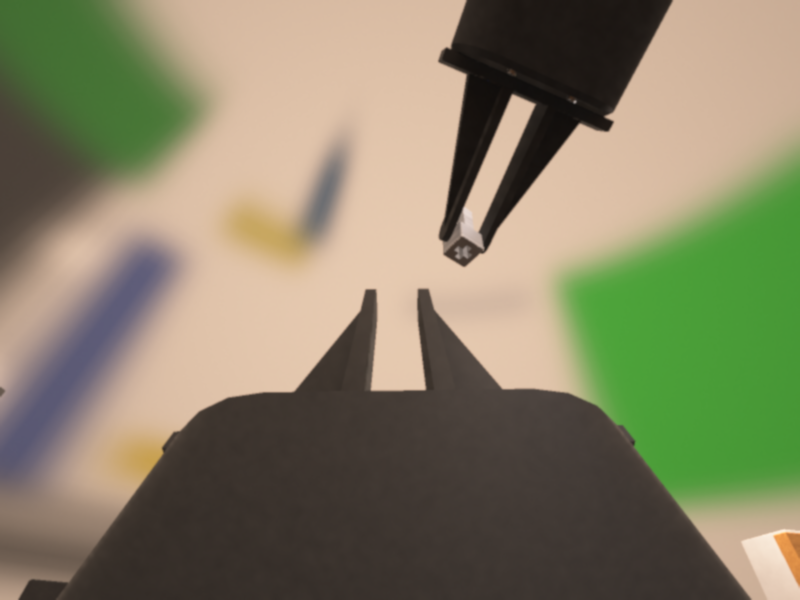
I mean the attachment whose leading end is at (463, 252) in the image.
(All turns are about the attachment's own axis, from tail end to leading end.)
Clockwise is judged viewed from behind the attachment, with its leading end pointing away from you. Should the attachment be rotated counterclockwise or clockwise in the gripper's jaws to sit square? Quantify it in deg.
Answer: 15° clockwise
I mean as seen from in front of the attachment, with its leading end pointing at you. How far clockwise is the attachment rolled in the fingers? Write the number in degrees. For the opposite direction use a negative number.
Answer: 15
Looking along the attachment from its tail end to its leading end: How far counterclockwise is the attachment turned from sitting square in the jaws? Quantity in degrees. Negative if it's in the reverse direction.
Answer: 15
